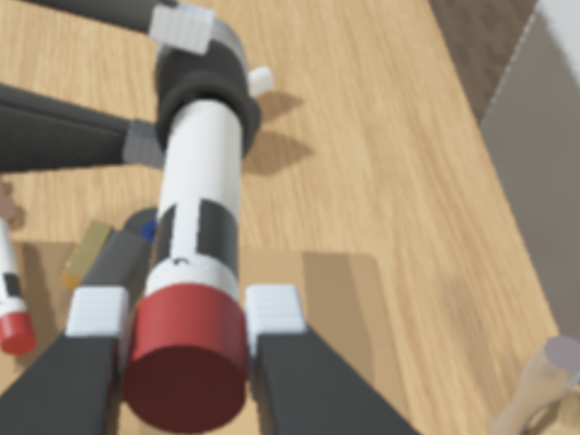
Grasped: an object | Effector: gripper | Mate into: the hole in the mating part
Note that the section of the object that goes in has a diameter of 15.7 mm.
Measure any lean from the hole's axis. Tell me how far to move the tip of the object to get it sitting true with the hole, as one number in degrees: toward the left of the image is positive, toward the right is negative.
4.3°

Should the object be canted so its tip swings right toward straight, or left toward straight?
Left

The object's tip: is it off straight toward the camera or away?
Toward, by 8.0°.

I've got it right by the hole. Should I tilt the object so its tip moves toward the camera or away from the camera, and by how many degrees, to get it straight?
Tip away from the camera, 8.0°
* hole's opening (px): [205, 127]
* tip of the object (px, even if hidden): [206, 132]
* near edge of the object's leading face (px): [203, 102]
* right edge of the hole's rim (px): [241, 124]
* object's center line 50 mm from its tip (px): [195, 258]
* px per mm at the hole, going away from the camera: 4.3
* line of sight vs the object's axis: 26.3°
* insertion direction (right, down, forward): [-0.02, -0.53, 0.85]
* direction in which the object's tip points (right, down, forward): [0.04, -0.65, 0.76]
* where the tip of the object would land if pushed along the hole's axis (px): [205, 127]
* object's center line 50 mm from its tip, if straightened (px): [213, 222]
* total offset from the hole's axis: 0 mm
